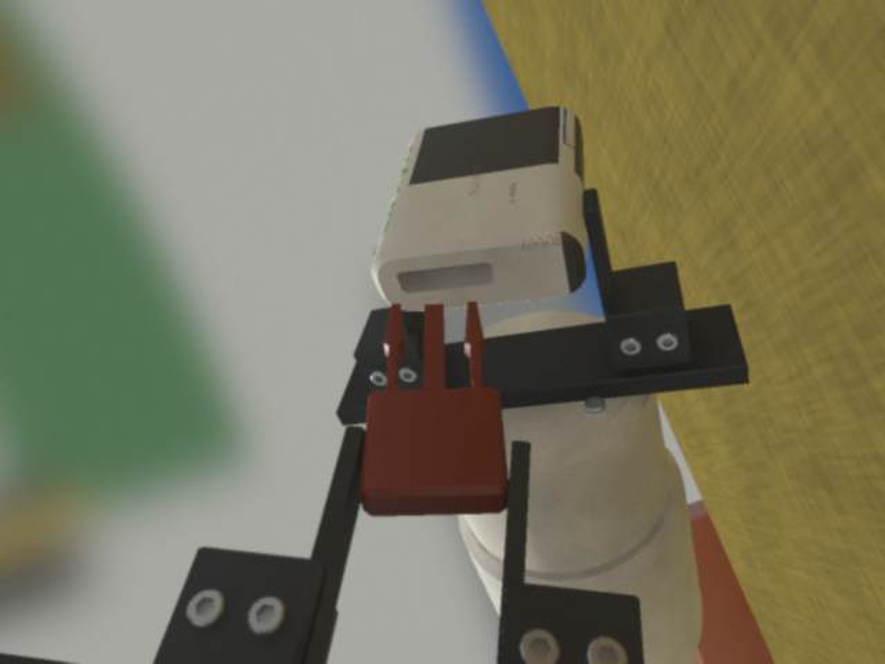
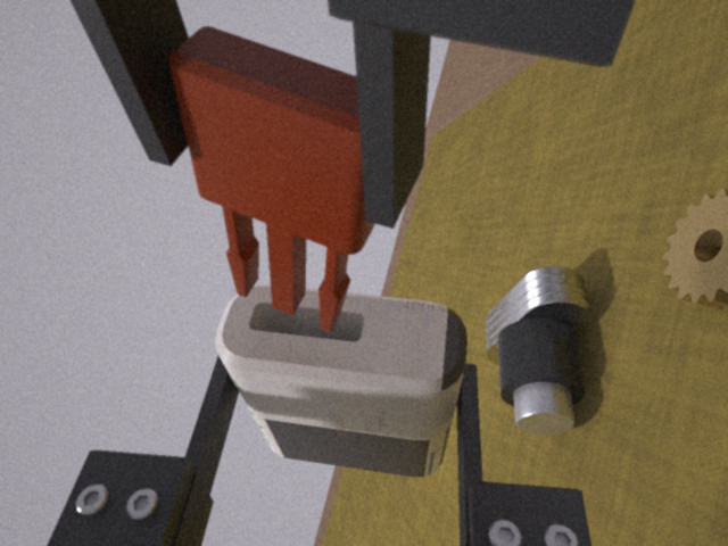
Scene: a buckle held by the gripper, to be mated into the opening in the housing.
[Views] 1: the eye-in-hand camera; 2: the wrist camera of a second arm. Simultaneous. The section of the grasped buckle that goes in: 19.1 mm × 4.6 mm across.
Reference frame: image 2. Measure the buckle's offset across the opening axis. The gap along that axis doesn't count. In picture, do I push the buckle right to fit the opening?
Yes
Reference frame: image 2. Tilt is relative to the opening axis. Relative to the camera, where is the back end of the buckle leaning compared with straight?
Toward the camera
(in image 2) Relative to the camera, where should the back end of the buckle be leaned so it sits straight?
Away from the camera
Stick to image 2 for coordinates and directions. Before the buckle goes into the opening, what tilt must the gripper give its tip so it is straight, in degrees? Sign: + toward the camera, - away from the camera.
+3.9°
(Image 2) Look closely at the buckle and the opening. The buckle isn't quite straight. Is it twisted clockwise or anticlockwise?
clockwise
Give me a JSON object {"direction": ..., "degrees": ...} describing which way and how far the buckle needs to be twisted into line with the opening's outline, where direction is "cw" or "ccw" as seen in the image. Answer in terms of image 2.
{"direction": "ccw", "degrees": 13.0}
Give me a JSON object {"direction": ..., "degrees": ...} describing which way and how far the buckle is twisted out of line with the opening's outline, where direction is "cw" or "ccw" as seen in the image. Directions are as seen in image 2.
{"direction": "cw", "degrees": 13.0}
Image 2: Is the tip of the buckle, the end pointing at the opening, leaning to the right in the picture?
No
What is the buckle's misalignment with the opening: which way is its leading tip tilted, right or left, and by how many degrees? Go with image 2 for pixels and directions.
Left, 7.4 degrees
